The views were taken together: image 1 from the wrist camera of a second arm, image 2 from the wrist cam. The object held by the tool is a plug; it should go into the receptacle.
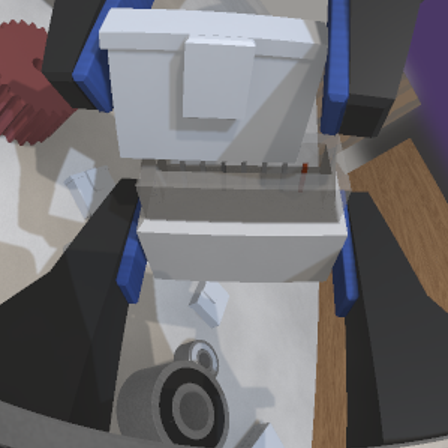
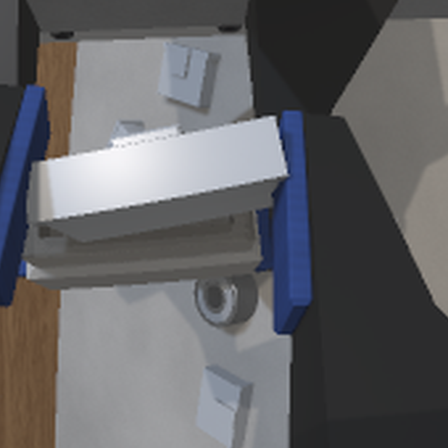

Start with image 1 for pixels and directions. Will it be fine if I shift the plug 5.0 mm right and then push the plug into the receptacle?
Not yet. Tilt the plug's tail end 6° left, pivoting on its leading end. Roll it 5° clockwise, as seen from its tail end. Then make that move, and guide it straight in.
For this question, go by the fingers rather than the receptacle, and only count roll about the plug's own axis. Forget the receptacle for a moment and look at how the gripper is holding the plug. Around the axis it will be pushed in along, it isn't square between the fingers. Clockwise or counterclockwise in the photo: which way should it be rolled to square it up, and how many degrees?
clockwise, 15 degrees
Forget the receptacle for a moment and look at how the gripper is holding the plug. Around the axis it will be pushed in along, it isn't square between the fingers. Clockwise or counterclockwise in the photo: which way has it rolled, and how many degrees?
counterclockwise, 15 degrees
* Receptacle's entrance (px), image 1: (244, 156)
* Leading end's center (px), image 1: (208, 147)
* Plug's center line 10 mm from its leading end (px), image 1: (213, 89)
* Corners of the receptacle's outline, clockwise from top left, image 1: (162, 140), (326, 143), (332, 174), (155, 170)
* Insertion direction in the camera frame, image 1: [-0.03, 0.70, 0.72]
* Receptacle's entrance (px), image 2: (133, 208)
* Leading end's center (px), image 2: (173, 204)
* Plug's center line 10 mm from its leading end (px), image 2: (163, 188)
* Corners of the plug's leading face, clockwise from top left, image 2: (76, 199), (265, 163), (274, 206), (82, 242)
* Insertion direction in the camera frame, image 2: [0.01, 0.42, 0.91]
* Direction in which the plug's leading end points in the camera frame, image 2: [0.10, 0.38, 0.92]
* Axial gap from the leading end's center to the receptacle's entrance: 1.4 mm
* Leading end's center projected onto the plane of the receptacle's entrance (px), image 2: (174, 206)
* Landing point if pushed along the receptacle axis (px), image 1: (209, 154)
